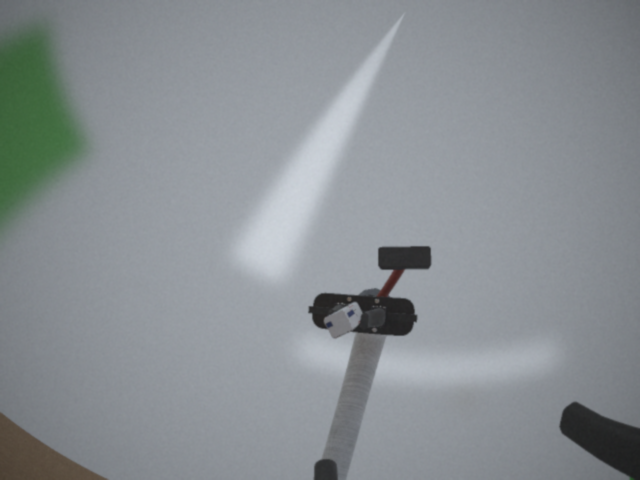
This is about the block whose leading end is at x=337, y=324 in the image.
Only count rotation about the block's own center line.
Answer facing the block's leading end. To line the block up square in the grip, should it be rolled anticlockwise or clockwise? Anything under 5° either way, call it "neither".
clockwise
